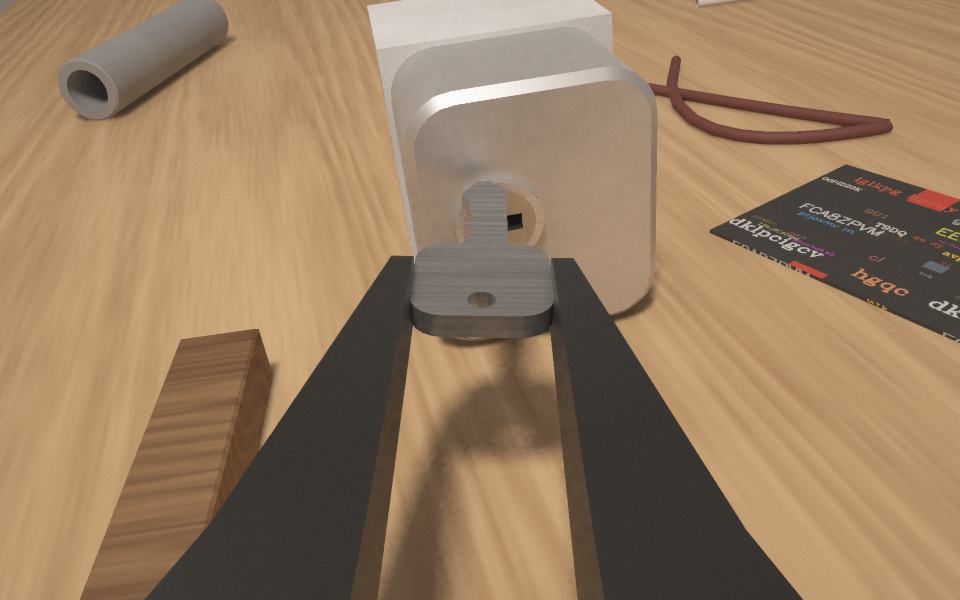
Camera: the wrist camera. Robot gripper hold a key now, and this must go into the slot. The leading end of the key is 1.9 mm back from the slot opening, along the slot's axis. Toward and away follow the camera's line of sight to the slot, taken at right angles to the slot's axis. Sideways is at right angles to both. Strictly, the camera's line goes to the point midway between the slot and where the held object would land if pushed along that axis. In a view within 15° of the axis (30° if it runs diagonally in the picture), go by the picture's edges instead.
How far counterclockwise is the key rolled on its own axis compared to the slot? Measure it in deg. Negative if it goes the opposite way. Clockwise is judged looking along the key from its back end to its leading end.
-6.8
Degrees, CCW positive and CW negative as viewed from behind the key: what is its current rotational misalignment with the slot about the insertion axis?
-6.8°
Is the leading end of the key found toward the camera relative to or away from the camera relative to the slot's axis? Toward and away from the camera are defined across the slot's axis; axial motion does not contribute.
Toward
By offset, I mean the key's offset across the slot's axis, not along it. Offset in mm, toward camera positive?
9.3 mm
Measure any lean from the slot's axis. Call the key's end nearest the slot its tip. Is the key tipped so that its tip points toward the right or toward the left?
Its tip points toward the right.
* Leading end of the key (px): (483, 188)
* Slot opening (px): (500, 224)
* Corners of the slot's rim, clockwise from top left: (476, 220), (521, 212), (523, 228), (478, 236)
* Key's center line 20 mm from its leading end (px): (482, 241)
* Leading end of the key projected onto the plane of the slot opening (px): (481, 183)
